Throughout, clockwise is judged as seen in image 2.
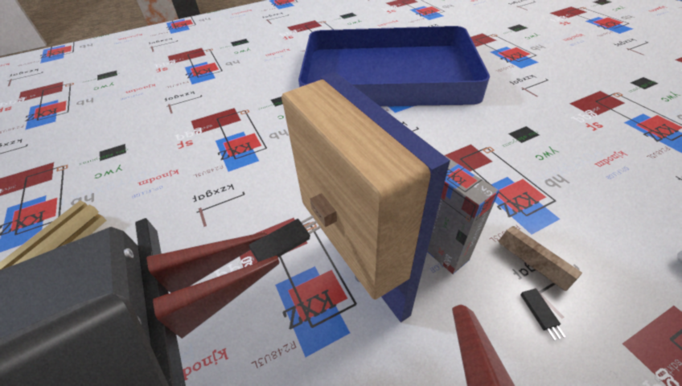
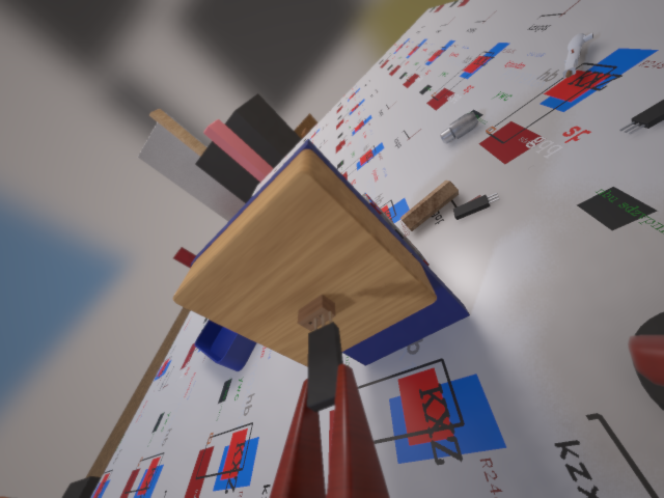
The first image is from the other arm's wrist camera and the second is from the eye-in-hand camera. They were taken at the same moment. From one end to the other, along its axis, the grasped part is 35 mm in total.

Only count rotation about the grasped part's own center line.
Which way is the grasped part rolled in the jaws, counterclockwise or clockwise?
clockwise
